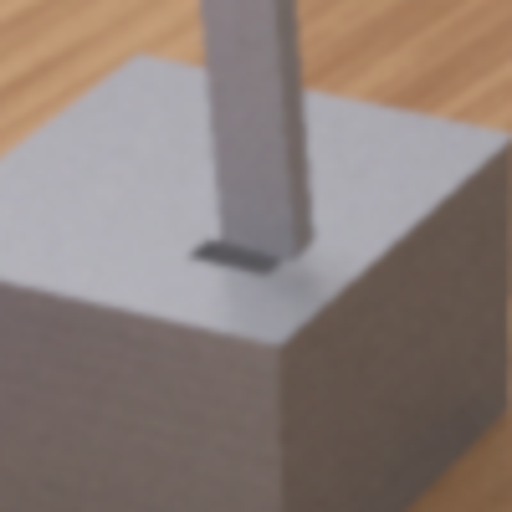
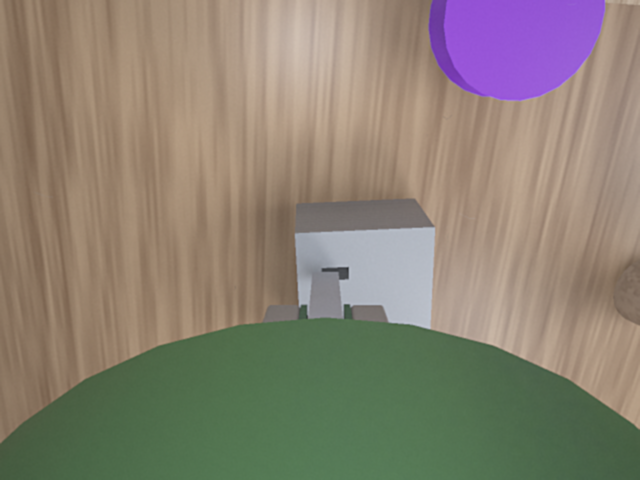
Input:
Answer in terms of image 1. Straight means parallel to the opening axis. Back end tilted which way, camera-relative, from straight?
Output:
Toward the camera.
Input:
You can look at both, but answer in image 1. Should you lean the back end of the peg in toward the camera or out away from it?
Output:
away
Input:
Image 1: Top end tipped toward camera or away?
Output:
toward
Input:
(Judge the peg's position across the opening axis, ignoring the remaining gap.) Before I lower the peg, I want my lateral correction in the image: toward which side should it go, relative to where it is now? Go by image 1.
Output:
The left.
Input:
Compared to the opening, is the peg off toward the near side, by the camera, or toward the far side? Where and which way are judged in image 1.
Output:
Toward the near side, 1.6 mm.
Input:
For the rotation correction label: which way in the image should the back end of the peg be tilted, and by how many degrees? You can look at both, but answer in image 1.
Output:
Right, 3°
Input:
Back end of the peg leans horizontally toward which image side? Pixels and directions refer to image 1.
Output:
Left
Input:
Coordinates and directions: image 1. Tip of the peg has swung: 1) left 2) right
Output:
2
